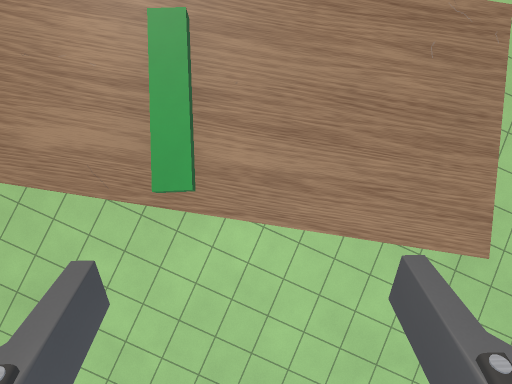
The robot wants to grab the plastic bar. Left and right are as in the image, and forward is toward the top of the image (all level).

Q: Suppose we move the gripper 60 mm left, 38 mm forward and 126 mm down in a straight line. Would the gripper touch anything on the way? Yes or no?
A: Yes
